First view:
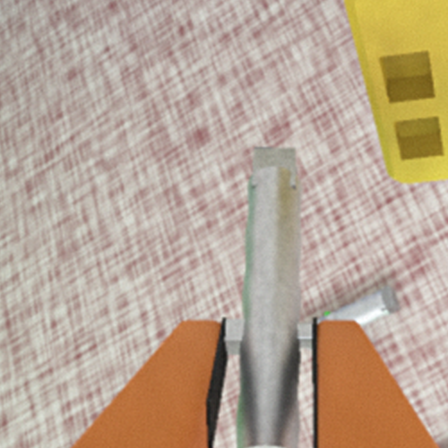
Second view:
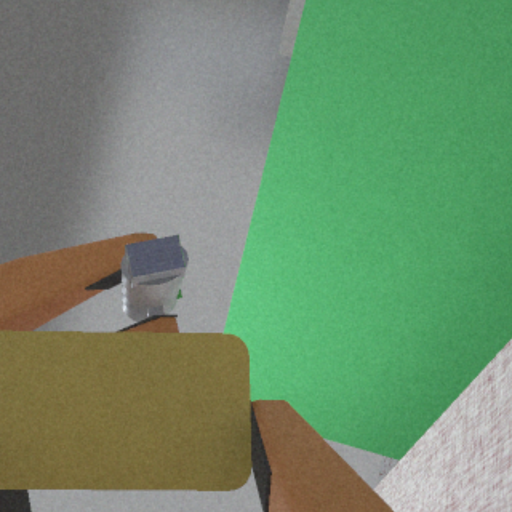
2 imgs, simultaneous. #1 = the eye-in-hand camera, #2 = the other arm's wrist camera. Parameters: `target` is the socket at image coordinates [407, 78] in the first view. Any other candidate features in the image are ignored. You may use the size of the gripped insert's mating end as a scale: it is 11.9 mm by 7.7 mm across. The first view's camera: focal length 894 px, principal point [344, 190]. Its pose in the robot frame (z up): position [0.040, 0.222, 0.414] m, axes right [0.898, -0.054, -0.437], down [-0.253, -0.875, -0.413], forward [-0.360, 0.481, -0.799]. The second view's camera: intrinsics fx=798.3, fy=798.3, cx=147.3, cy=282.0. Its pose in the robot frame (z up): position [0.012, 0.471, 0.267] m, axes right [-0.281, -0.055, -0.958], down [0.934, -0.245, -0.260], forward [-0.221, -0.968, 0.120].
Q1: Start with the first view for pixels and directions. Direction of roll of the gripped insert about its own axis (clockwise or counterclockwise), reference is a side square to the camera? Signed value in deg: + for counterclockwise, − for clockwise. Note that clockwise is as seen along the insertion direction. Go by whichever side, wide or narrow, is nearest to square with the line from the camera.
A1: +3

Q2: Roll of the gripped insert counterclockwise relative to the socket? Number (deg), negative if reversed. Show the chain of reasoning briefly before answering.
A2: Across its tip, its midline runs from [256, 164] to [295, 165]
Matched to the socket, that would run from [256, 167] to [294, 162]
So it's rolled about 12° clockwise
=> -12

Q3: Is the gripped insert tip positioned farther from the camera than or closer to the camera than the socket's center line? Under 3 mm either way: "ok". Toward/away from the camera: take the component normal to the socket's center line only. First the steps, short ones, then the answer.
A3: Tip at [275, 164], socket at [407, 78]
Gap along the axis ≈ 2.3 mm
Pushed straight in, it lands at [276, 154]
Its miss has a component of 74.0 px farther from the camera
Scale that way ≈ 3.41 px/mm
Offset = 74.0 / 3.41 = 21.7 mm
=> Farther

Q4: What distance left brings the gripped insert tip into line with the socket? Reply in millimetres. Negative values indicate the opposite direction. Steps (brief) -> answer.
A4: Tip at [275, 164], socket at [407, 78]
Gap along the axis ≈ 2.3 mm
Pushed straight in, it lands at [276, 154]
Its miss has a component of 132.8 px left
Scale that way ≈ 5.57 px/mm
Offset = 132.8 / 5.57 = 23.8 mm
=> -23.8
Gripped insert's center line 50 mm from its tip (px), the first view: [268, 425]
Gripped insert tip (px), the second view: [155, 255]
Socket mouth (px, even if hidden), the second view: [69, 382]
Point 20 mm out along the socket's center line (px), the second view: [75, 391]
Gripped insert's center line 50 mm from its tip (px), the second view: [149, 302]
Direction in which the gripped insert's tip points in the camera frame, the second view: [0.02, -0.22, -0.97]
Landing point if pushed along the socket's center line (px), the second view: [155, 253]
